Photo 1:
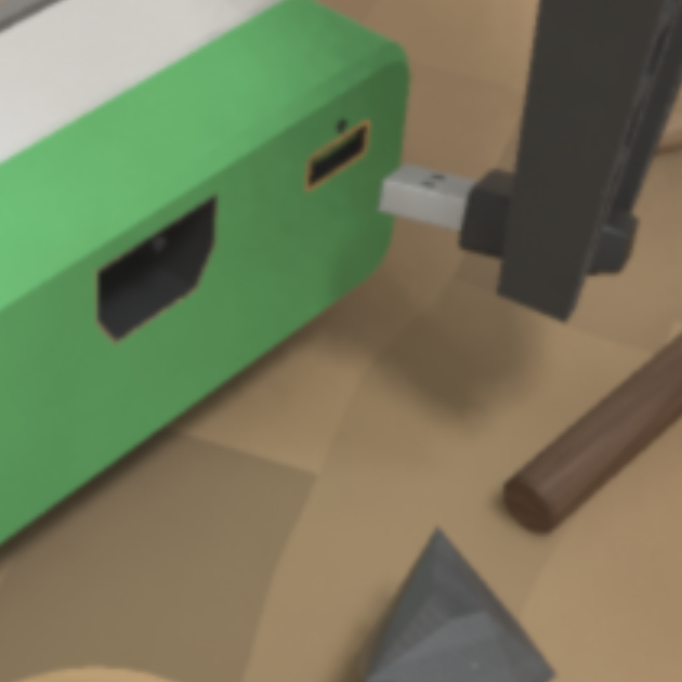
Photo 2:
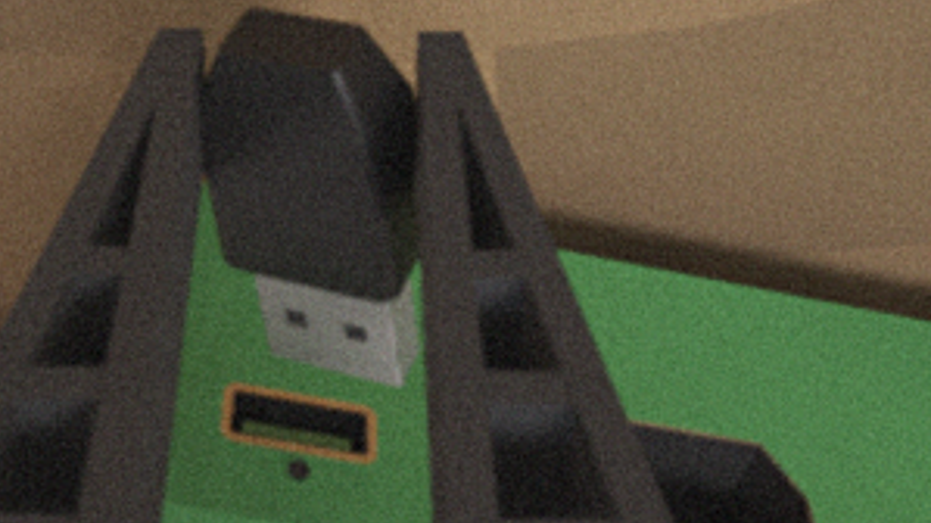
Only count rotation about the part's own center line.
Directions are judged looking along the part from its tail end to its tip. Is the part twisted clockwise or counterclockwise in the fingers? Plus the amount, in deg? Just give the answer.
clockwise, 23°

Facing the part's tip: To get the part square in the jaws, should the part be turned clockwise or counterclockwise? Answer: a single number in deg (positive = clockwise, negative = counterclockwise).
23
